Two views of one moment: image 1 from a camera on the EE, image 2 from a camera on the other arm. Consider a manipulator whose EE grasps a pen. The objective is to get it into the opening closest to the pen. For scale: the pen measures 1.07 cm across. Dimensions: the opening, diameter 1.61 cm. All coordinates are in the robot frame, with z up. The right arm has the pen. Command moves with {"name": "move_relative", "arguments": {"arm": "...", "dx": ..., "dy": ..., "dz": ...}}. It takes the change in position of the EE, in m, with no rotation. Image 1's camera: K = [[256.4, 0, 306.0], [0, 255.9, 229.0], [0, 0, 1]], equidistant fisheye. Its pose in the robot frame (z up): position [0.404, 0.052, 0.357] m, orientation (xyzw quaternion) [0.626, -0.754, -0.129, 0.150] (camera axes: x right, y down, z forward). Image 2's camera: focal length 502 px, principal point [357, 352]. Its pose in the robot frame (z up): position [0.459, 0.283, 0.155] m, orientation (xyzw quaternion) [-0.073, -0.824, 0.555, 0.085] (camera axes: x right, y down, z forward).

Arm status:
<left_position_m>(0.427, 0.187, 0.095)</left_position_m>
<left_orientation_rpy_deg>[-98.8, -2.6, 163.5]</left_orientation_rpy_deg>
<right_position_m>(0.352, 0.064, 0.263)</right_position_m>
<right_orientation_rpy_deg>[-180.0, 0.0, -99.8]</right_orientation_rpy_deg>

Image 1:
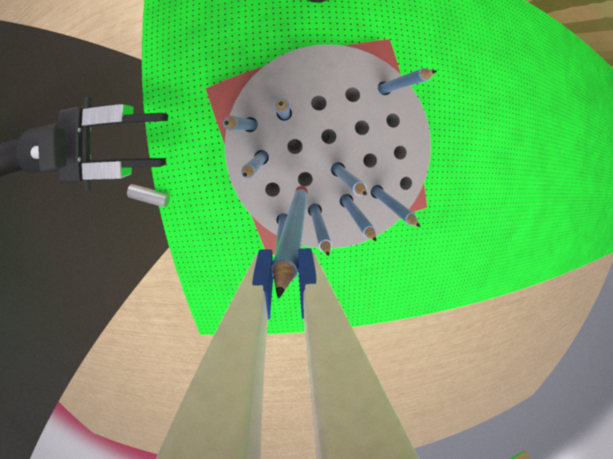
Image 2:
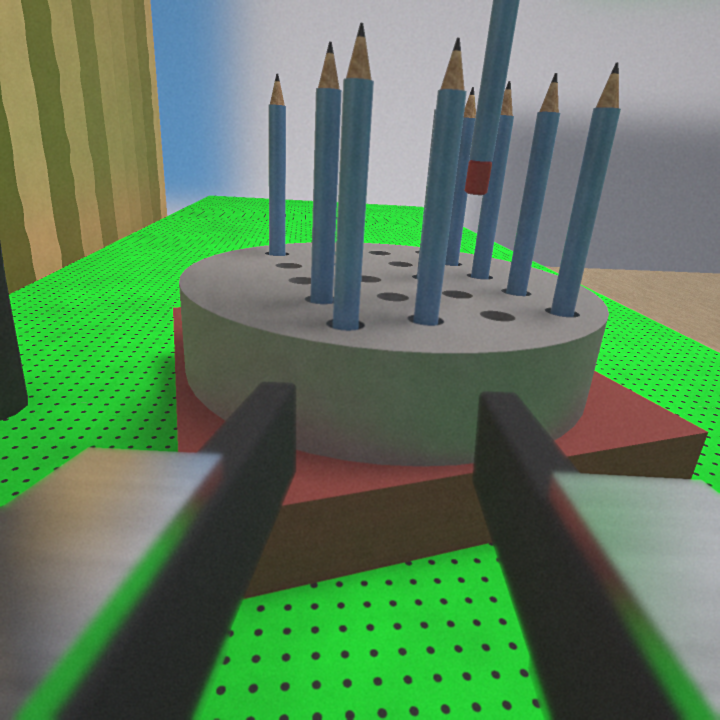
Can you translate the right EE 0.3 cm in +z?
{"name": "move_relative", "arguments": {"arm": "right", "dx": 0.000, "dy": 0.000, "dz": 0.003}}

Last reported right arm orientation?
[-180.0, 0.0, -99.8]
